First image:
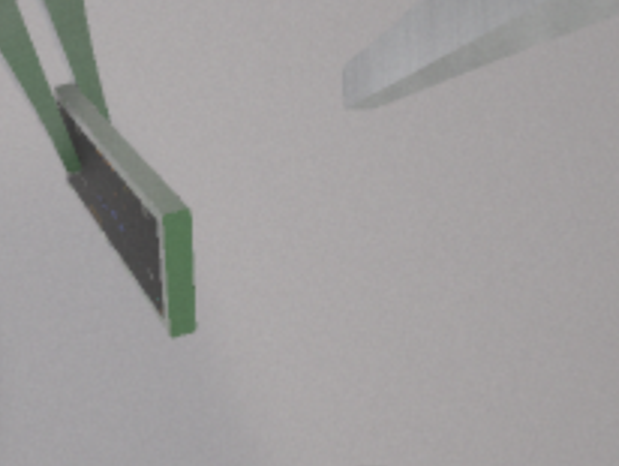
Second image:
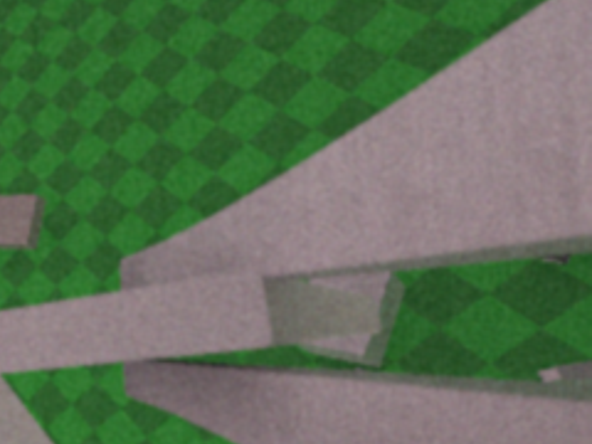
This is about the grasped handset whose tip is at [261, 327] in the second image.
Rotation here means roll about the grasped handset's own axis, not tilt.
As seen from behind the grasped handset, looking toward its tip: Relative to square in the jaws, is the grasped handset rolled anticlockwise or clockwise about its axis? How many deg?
6.7° anticlockwise
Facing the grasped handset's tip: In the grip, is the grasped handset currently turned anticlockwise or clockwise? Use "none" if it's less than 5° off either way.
clockwise
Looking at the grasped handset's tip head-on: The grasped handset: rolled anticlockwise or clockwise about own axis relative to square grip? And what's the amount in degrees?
6.7° clockwise
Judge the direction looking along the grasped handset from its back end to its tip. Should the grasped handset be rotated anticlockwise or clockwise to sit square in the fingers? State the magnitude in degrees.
6.7° clockwise
